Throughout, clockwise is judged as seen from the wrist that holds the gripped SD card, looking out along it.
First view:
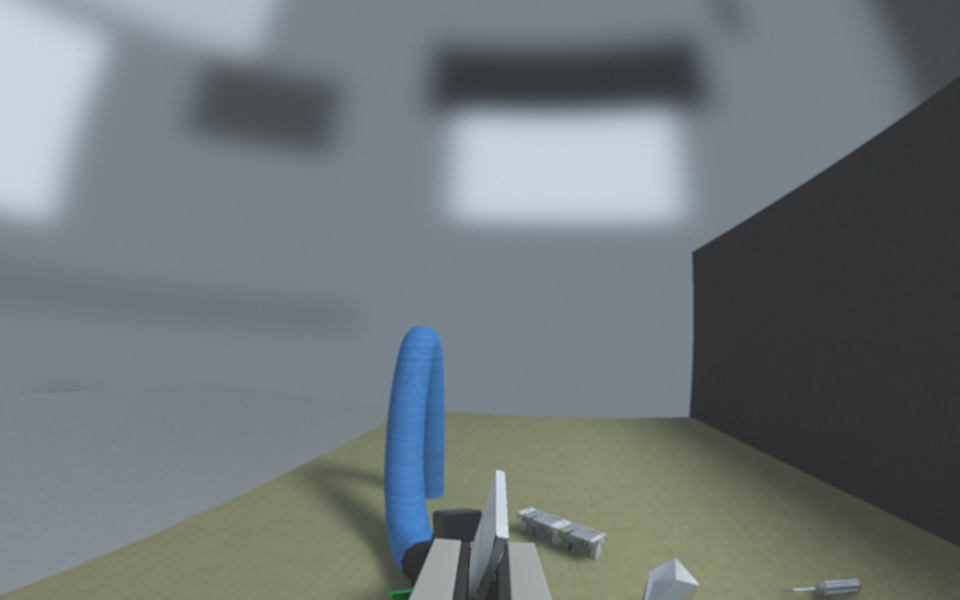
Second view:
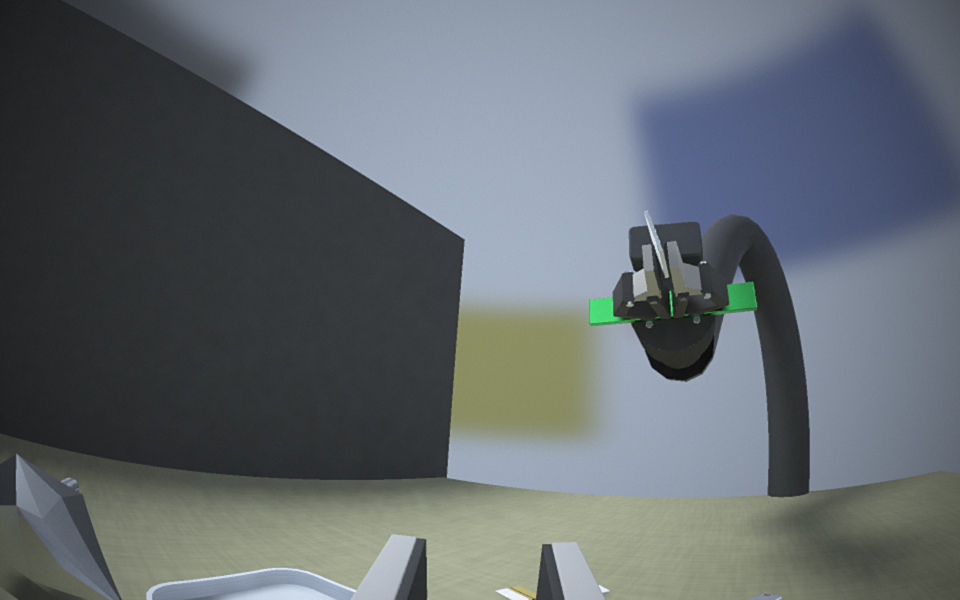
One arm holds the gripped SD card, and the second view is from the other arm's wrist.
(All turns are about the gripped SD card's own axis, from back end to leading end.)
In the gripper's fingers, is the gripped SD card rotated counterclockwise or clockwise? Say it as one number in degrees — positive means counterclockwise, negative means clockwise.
-13
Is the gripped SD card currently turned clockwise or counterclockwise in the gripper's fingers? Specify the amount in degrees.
13° clockwise
